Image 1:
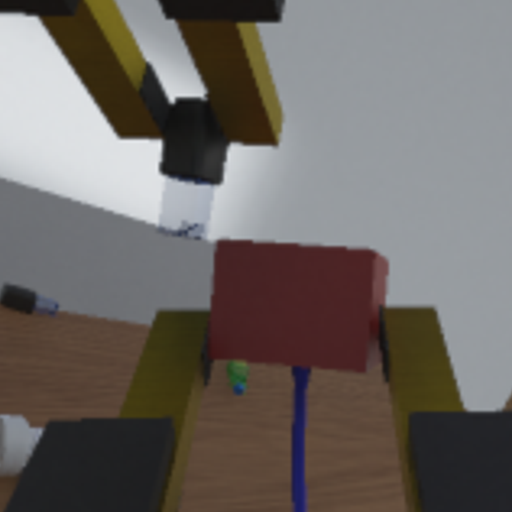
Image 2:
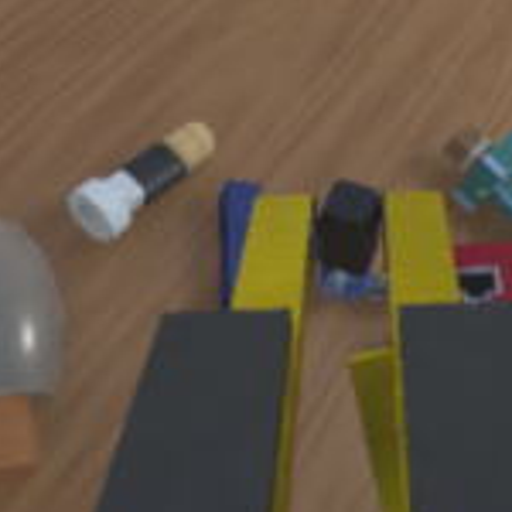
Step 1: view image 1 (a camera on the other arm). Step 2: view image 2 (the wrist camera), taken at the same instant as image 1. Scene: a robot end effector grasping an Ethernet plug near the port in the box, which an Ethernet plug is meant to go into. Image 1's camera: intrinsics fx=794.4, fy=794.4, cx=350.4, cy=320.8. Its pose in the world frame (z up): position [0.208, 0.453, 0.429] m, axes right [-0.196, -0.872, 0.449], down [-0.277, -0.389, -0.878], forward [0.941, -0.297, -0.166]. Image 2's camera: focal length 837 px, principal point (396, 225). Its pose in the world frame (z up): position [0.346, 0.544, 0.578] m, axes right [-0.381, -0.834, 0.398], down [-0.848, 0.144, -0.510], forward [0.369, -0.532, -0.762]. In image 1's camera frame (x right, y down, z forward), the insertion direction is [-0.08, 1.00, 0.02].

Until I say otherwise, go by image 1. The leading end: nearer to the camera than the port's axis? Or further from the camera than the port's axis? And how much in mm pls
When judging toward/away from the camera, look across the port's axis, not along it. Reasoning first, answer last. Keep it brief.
Image 1: leading end at (181, 236), port at (310, 249)
Image 2: leading end at (345, 286), port at (474, 281)
Let g be the gap along the axis, d the offset away from image 1's camera, and s the offset to the right in image 1
s ≈ -33.7 mm
In image 1 it looks 0.7 mm out along the axis: 1.0 g - 0.06 d = 0.7
In image 2 it looks -5.8 mm out along the axis: 0.57 g + 0.73 d + 0.38 s = -5.8
Solving: g = 1.2 mm, d = 8.6 mm
Final answer: further, 8.6 mm

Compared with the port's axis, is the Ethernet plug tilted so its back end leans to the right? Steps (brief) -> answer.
Leading end at (181, 236)
30 mm back along its center line: (199, 123)
If it were straight, that would be at (190, 122)
The difference has a component of 9.1 px to the right
At about 3.88 px/mm, that's 9.1 / 3.88 = 2.3 mm
Its back end leans asin(2.3 / 30) = 4° that way, so its leading end points to the left
Final answer: yes
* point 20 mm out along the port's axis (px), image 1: (316, 172)
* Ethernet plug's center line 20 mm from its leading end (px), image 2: (348, 240)
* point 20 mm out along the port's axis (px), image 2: (480, 236)
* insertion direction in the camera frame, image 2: [0.00, 0.62, 0.78]
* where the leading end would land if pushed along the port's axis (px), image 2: (346, 288)
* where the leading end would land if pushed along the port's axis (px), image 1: (181, 240)

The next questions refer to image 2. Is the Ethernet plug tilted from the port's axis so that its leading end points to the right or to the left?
left

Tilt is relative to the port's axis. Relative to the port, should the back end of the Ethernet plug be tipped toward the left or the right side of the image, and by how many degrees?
Toward the left side, 5 degrees
